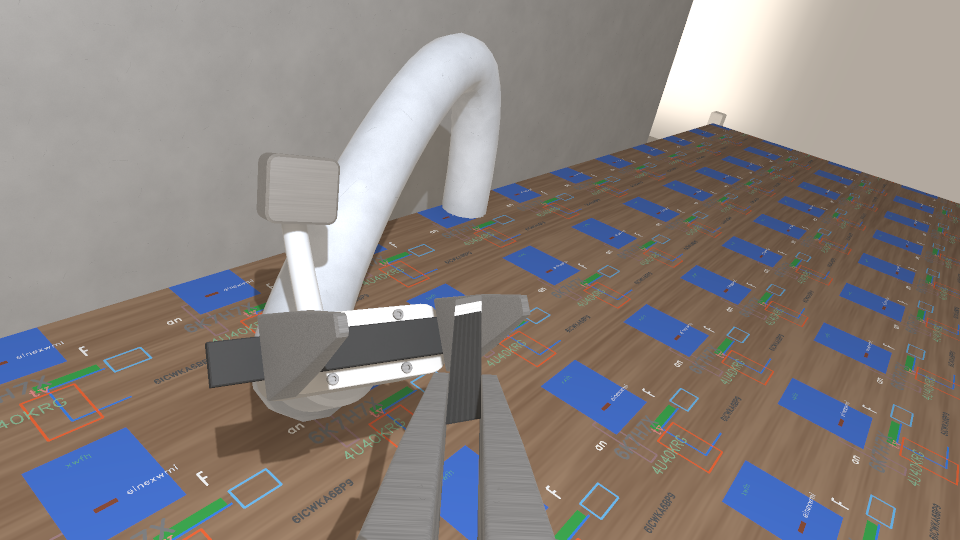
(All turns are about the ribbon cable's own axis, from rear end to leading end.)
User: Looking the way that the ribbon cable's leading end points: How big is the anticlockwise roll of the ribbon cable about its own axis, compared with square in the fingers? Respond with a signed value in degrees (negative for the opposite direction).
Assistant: 15
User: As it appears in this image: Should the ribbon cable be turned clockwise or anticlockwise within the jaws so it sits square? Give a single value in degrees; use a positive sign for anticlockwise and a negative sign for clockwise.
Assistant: -15
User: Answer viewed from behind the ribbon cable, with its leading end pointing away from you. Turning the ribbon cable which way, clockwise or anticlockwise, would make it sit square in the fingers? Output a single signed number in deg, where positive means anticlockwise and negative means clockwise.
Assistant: -15
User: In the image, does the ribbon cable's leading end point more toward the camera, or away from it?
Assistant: Away
